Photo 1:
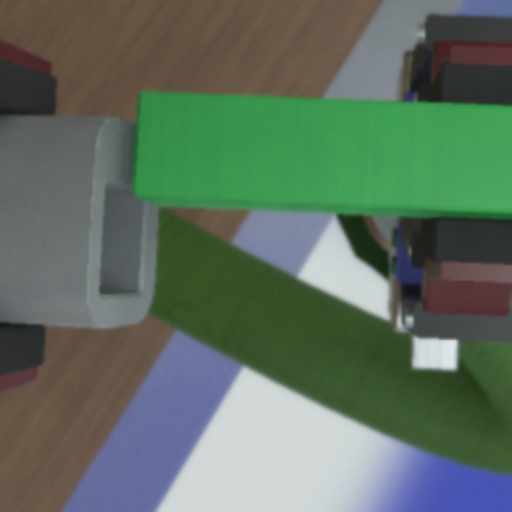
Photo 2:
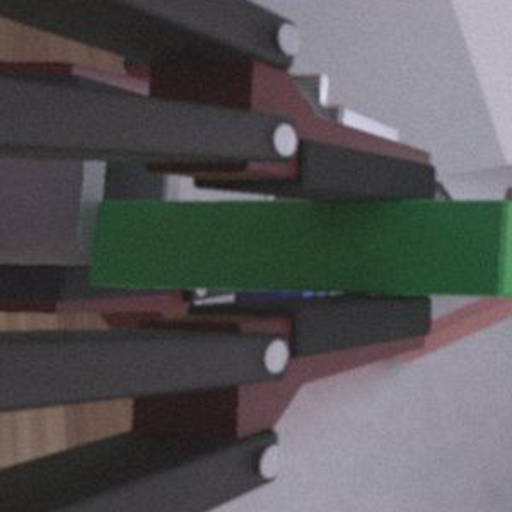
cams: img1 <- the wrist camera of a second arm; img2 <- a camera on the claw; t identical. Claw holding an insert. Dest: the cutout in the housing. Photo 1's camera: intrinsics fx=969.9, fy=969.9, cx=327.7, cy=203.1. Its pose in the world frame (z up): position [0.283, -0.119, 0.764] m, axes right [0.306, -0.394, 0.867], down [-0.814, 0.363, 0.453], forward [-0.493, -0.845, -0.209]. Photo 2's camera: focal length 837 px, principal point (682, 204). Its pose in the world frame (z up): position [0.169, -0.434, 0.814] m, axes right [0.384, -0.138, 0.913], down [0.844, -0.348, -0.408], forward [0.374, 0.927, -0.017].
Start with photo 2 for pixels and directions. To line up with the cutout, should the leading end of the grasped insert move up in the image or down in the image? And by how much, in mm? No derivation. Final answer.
Up, 15.5 mm

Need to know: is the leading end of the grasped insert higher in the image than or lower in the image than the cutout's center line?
Lower

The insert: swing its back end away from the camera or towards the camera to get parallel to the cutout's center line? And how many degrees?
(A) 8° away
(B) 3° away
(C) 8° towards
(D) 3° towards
A

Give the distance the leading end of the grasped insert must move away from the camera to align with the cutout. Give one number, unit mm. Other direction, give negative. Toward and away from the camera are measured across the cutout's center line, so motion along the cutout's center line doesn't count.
4.4

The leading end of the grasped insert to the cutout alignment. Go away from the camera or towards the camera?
Away

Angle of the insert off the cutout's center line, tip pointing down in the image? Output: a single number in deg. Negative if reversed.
1

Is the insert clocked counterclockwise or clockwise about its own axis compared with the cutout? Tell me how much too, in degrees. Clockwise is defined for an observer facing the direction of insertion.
Clockwise, 2°
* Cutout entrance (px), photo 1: (125, 240)
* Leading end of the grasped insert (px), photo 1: (145, 150)
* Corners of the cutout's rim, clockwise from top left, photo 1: (106, 183), (147, 191), (142, 292), (100, 295)
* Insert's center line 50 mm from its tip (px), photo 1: (433, 162)
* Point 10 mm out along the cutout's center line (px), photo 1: (181, 243)
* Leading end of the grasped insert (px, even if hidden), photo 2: (127, 245)
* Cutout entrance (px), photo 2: (138, 175)
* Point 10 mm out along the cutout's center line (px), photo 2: (180, 175)
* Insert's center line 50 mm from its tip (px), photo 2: (330, 248)
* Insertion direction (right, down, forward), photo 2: [-1.00, -0.01, 0.08]
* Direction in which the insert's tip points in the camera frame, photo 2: [-0.97, 0.00, 0.23]
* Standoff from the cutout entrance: 1.4 mm
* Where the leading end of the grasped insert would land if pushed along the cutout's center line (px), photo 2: (121, 245)
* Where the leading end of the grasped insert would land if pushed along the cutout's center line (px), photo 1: (137, 150)
